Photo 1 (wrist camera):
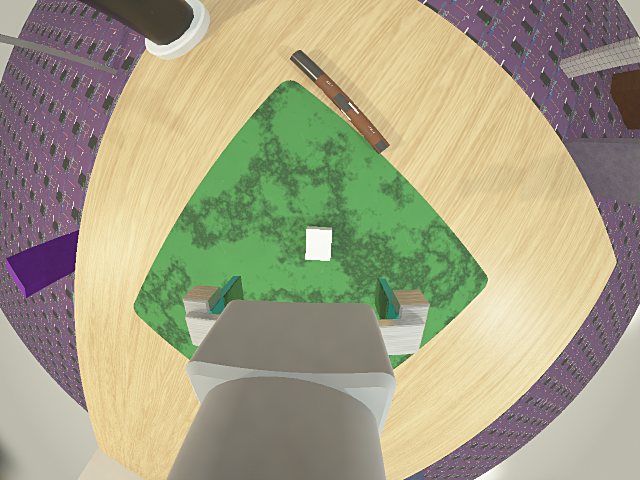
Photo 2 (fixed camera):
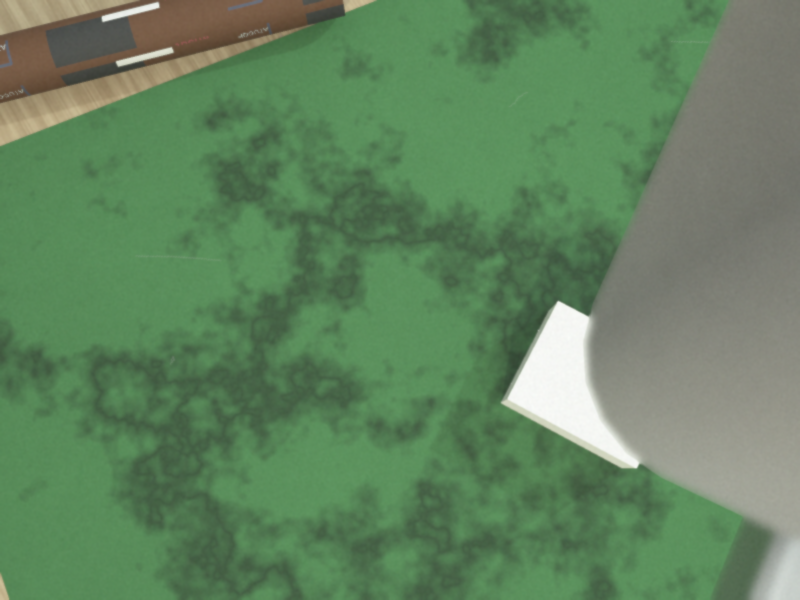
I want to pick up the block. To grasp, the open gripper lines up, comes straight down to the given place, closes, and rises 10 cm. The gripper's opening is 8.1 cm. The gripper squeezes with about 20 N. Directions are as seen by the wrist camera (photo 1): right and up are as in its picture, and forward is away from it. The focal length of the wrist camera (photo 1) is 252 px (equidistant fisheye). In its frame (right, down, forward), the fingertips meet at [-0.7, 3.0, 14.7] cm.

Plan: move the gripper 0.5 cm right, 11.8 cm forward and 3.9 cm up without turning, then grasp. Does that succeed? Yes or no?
Yes
